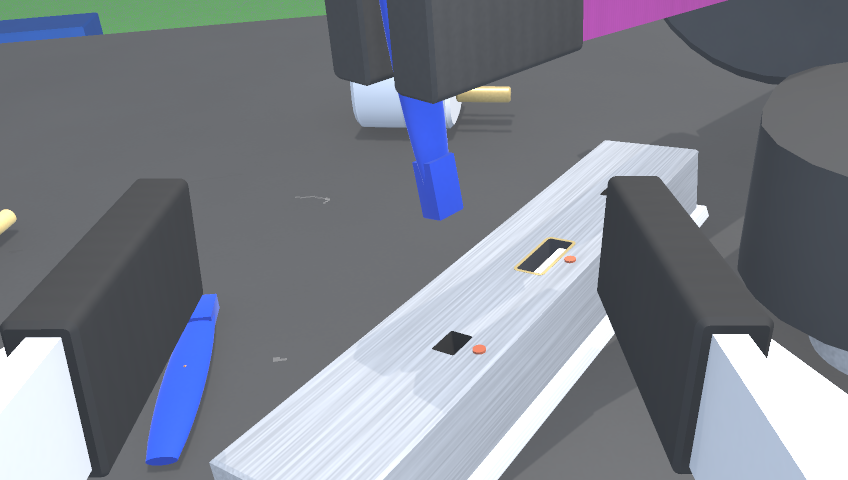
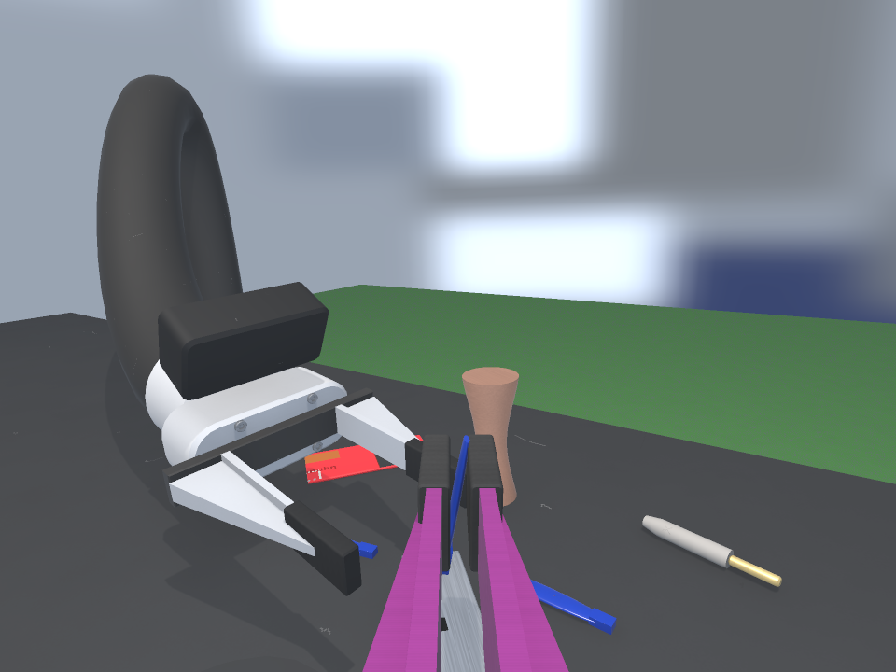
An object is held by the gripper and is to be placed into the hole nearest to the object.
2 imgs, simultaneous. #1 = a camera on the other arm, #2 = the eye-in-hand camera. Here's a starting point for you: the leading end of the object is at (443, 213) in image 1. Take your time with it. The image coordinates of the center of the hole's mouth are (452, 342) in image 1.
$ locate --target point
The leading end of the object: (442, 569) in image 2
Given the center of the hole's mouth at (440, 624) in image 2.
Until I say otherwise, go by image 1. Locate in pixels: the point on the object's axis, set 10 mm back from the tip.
(430, 144)
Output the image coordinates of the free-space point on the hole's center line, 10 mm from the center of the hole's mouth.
(444, 285)
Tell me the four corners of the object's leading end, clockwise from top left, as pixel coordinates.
(423, 218), (446, 206), (463, 208), (440, 221)
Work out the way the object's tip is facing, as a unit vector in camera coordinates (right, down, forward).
[0.19, 0.91, 0.36]
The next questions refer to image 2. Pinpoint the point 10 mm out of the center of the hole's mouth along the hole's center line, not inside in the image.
(442, 597)
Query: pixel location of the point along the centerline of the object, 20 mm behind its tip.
(453, 512)
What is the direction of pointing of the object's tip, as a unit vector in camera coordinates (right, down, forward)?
[-0.16, 0.96, 0.24]
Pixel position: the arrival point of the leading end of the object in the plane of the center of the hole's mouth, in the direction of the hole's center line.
(439, 627)
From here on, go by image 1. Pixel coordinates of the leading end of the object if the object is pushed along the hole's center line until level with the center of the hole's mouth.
(459, 340)
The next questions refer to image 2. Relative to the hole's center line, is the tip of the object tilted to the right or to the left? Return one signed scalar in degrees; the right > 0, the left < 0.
-6.1
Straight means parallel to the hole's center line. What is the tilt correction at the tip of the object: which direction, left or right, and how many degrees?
Right, 6.1°
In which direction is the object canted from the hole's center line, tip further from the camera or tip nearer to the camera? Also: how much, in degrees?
0.6° further
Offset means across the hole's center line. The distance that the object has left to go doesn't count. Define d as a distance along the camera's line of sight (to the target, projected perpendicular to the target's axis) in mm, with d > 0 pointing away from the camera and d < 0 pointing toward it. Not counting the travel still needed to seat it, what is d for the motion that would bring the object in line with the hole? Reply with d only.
1.2
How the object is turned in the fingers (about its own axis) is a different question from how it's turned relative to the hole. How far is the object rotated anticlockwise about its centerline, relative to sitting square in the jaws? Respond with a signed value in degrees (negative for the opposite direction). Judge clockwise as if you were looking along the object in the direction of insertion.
3.0
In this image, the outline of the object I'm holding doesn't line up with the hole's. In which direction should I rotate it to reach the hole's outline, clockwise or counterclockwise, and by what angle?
Counterclockwise, 9.0°.
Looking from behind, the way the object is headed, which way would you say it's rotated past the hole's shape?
Clockwise.
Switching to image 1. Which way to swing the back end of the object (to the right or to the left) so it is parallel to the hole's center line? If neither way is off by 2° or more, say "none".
right
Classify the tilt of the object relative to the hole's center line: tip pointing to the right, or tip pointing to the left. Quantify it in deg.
3.3° right
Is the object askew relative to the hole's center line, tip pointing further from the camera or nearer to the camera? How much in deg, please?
5.1° nearer
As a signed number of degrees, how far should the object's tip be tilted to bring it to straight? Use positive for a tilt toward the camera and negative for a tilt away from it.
-5.1°
